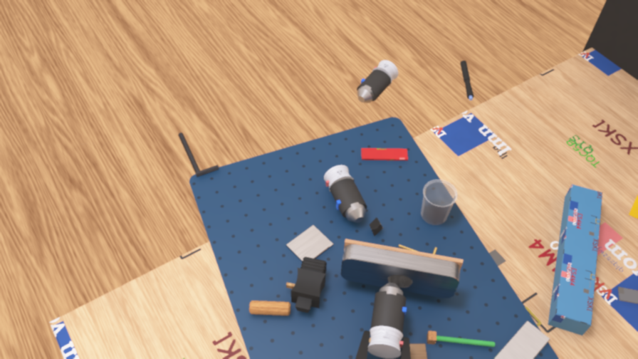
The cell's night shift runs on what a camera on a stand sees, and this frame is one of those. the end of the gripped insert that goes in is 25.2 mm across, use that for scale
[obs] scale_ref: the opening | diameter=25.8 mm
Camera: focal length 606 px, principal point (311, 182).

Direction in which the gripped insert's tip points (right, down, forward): [0.19, -0.78, 0.60]
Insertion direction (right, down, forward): [0.20, -0.77, 0.60]
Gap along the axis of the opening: 7.2 mm
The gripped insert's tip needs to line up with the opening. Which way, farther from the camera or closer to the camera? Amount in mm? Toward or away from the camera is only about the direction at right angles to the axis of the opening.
Farther, 1.7 mm
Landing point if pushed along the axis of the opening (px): (392, 279)
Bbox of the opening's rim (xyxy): [388, 275, 412, 287]
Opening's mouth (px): (400, 281)
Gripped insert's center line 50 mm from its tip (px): (386, 328)
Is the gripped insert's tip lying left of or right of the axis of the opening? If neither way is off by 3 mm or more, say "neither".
Left
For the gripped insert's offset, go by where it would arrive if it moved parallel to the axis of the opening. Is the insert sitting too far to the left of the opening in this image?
Yes
